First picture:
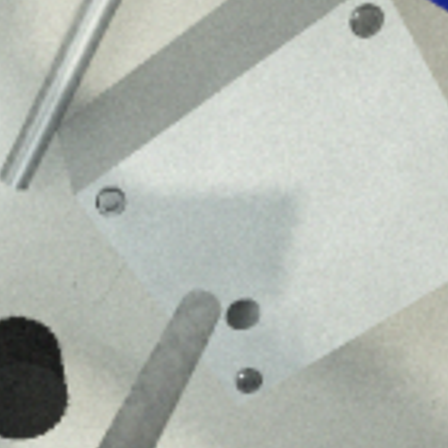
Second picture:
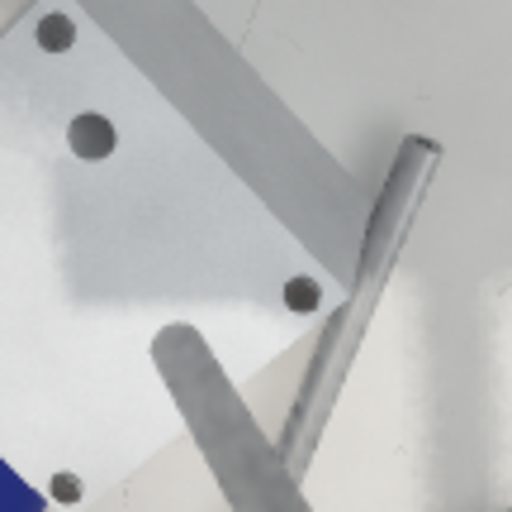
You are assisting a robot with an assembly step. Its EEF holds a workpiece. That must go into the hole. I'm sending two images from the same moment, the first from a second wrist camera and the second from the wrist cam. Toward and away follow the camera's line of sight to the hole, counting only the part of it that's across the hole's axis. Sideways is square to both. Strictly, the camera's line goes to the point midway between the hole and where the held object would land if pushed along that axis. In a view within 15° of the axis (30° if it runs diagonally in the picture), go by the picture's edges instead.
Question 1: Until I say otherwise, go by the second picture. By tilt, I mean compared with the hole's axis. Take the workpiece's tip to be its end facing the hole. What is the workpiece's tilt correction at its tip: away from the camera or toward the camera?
The tip needs 16.0° toward the camera.
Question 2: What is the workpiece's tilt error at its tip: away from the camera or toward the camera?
The tip is off by 16.0° away from the camera.
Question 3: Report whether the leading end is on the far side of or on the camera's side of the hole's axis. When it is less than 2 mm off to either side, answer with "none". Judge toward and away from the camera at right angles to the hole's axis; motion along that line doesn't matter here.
Far side
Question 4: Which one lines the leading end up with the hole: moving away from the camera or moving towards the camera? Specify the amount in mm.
Towards, 5.3 mm
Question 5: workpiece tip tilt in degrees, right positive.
-19.7
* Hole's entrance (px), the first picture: (243, 314)
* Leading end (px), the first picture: (200, 308)
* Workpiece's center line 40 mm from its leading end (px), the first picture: (139, 424)
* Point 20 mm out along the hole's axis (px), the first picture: (266, 361)
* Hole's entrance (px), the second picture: (91, 136)
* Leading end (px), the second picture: (176, 347)
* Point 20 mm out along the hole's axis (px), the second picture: (55, 182)
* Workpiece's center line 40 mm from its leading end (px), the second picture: (257, 486)
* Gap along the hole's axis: 33.3 mm
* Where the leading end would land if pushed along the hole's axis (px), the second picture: (219, 251)
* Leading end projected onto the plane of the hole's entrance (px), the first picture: (168, 232)
